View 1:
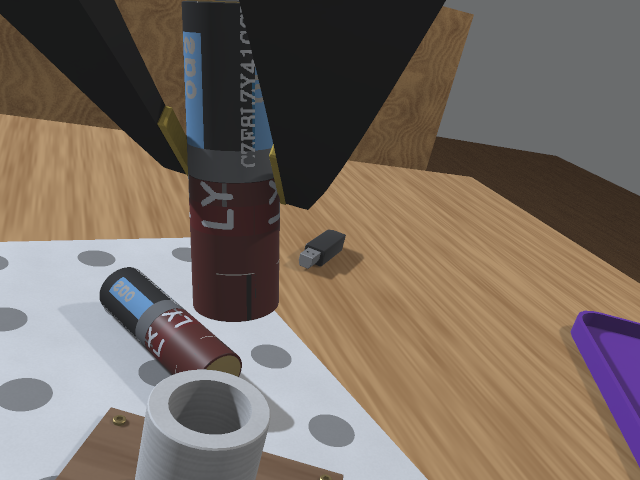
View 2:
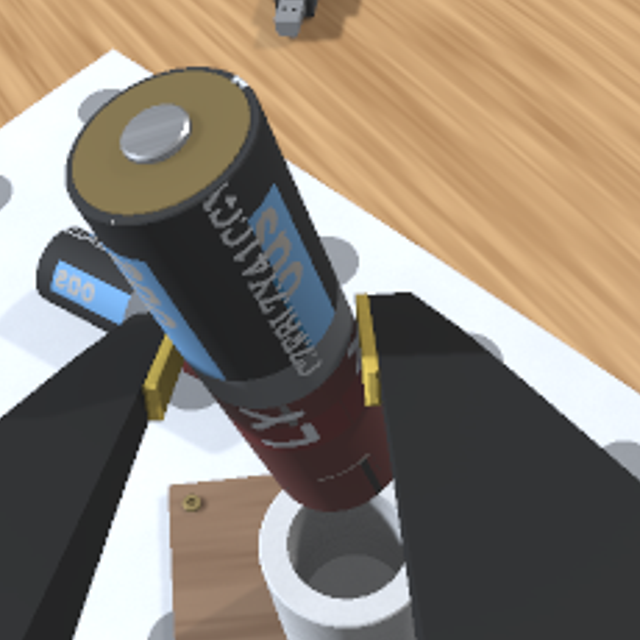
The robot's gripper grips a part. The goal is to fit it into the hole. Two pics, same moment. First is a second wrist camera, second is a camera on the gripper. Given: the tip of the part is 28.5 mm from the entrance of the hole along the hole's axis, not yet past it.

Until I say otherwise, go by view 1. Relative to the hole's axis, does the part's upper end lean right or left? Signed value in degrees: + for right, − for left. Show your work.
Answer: Leading end at [236, 303]
50 mm back along its center line: [233, 98]
If it were straight, that would be at [277, 106]
The difference has a component of 45.1 px left
At about 4.6 px/mm, that's 45.1 / 4.6 = 9.8 mm
Its upper end leans asin(9.8 / 50) = 11° that way, so its leading end points right
=> -11

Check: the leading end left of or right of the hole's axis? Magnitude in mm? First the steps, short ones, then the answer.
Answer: Leading end at [236, 303], hole at [210, 405]
Gap along the axis ≈ 28.5 mm
Pushed straight in, it lands at [216, 396]
Its miss has a component of 4.0 px right
Scale that way ≈ 3.86 px/mm
Offset = 4.0 / 3.86 = 1.0 mm
=> right, 1.0 mm

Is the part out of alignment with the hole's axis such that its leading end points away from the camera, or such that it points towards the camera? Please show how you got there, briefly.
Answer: If it were straight, the part would be seen about 61° from end-on
It's seen about 64° from end-on
Its upper end leans 64 - 61 = 3° away from the camera, so its leading end points towards the camera
=> towards

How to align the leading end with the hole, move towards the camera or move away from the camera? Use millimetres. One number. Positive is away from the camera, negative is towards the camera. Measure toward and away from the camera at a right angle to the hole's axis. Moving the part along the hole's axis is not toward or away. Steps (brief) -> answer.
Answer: View 1: leading end at [236, 303], hole at [210, 405]
View 2: leading end at [338, 449], hole at [347, 541]
Let g be the gap along the axis, d the offset away from view 1's camera, and s the offset to the right in view 1
s ≈ 1.0 mm
In view 1 it looks 24.9 mm out along the axis: 0.79 g + 0.62 d = 24.9
In view 2 it looks 14.3 mm out along the axis: 0.36 g + 0.92 d + 0.17 s = 14.3
Solving: g = 28.1 mm, d = 4.4 mm
=> -4.4
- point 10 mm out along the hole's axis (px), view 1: [217, 373]
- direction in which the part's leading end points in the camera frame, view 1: [-0.04, 0.94, 0.33]
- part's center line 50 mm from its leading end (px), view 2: [226, 257]
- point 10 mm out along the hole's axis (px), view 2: [344, 520]
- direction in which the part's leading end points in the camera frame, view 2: [0.26, 0.57, 0.78]
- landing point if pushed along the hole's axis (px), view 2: [346, 520]

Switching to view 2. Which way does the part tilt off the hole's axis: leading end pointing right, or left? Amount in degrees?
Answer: right, 12 deg
